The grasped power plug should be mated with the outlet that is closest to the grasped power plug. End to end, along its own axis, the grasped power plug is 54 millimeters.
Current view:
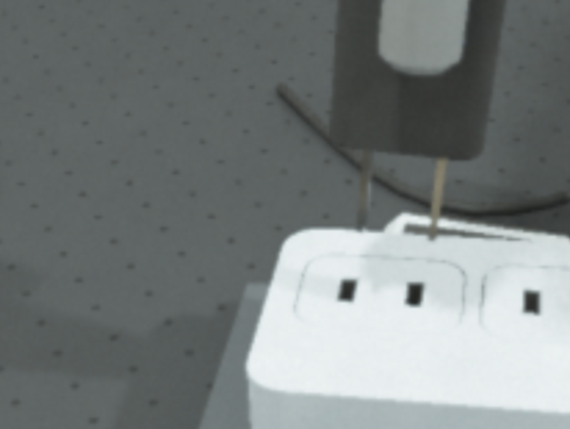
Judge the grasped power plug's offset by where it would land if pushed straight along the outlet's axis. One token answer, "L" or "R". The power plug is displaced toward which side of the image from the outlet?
R
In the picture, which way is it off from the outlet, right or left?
right
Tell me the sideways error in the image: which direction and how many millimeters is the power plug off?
Right, 2.7 mm
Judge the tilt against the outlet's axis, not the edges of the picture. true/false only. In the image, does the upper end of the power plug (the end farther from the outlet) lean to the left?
false
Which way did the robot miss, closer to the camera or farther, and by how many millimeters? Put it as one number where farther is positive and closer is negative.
-4.3 mm
